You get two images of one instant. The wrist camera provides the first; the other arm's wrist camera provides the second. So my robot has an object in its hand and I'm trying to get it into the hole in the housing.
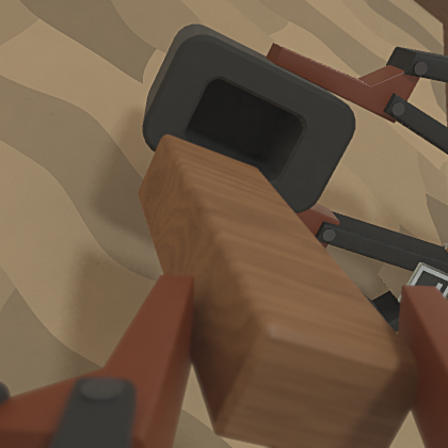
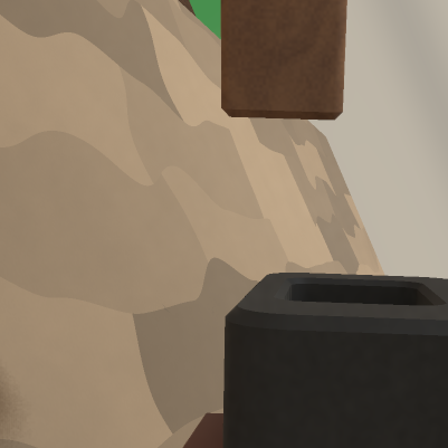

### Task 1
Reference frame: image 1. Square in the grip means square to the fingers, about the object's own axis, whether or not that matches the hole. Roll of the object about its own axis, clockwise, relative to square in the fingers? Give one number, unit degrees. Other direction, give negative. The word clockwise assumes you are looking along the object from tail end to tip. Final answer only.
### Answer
+24
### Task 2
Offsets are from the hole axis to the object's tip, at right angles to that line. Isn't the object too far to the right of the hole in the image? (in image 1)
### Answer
No
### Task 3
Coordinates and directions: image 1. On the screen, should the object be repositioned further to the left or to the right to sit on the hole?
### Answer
It should be repositioned further to the right.
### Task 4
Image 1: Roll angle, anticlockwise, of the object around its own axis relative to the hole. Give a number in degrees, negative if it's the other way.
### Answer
+2
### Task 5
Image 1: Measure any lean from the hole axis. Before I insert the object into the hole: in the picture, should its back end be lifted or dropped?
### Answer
Lifted
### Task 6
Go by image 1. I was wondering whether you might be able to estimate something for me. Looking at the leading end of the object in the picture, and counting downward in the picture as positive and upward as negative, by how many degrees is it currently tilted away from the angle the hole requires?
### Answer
-4°
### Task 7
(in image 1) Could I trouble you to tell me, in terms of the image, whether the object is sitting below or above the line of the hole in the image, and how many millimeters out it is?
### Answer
Below, 7.0 mm
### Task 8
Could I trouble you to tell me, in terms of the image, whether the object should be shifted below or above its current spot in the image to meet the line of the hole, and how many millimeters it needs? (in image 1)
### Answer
Above, 7.0 mm
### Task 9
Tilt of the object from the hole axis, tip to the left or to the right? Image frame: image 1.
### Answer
left
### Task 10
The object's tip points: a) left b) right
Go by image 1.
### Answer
a
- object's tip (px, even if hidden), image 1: (198, 181)
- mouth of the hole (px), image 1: (244, 132)
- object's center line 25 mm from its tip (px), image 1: (219, 218)
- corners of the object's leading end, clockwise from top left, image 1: (165, 137), (254, 170), (229, 222), (141, 192)
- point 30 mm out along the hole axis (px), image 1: (256, 156)
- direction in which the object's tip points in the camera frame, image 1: [-0.24, -0.32, 0.92]
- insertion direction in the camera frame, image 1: [-0.09, -0.25, 0.96]
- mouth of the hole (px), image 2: (357, 289)
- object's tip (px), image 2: (284, 114)
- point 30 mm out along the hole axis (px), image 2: (365, 94)
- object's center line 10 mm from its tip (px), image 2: (285, 51)
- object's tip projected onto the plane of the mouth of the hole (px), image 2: (280, 280)
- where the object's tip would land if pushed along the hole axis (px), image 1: (194, 155)
